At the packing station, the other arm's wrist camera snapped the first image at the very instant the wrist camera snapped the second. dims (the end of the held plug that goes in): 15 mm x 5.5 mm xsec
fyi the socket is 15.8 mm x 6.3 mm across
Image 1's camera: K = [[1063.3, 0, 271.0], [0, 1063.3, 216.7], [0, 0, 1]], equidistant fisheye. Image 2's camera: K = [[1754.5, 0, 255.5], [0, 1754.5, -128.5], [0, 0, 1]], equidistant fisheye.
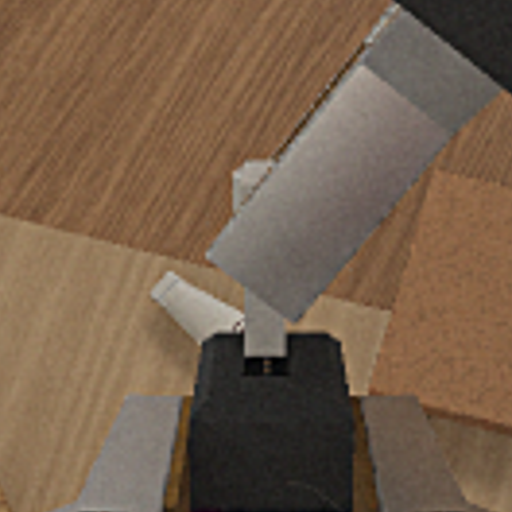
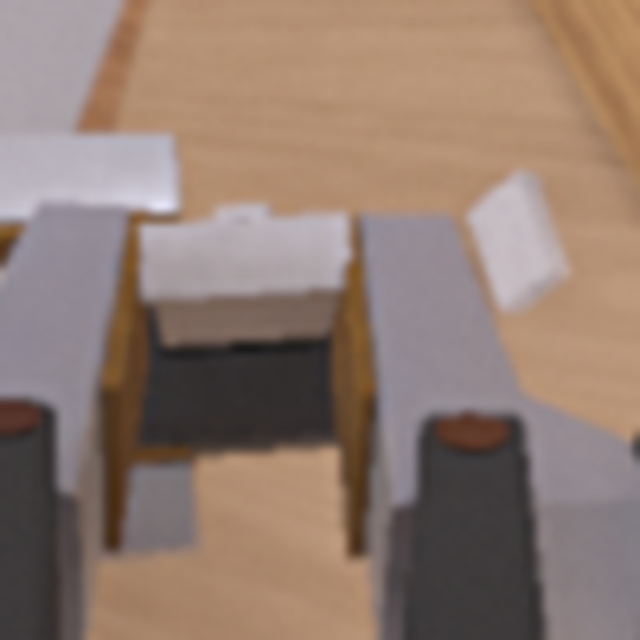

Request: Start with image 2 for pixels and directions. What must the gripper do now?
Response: It's lined up and straight, so guide it straight in.
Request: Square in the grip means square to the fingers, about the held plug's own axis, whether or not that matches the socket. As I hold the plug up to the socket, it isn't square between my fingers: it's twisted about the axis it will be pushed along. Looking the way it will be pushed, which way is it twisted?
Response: Counterclockwise
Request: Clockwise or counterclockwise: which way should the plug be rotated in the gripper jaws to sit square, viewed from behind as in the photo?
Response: Clockwise
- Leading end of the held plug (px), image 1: (265, 339)
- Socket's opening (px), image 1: (266, 355)
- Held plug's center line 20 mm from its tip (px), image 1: (264, 200)
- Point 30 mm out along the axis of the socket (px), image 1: (266, 146)
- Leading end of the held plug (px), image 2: (244, 311)
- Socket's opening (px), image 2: (244, 318)
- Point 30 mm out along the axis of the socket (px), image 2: (246, 249)
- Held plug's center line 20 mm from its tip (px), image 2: (245, 266)
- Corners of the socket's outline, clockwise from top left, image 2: (157, 290), (326, 280), (331, 345), (161, 356)
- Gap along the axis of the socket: 2.5 mm
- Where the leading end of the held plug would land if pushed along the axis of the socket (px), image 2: (244, 315)
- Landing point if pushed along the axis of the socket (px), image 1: (265, 355)
